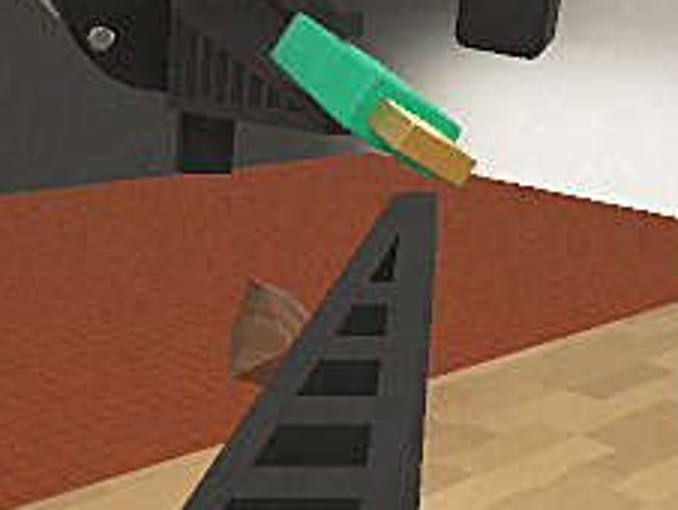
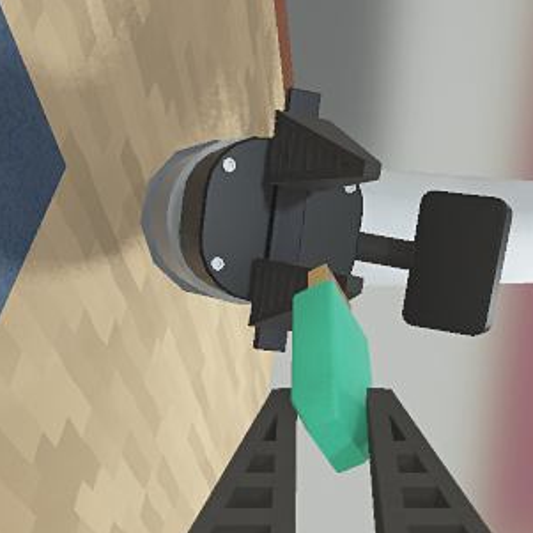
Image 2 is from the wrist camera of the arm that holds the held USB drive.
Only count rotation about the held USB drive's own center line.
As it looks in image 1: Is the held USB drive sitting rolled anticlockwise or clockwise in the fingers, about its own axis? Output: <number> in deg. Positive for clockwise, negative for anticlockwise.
29

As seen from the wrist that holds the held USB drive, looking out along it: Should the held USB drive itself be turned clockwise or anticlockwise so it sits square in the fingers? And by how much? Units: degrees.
Clockwise, 29°

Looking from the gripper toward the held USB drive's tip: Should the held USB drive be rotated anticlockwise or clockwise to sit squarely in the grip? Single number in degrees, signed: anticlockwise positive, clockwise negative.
-29
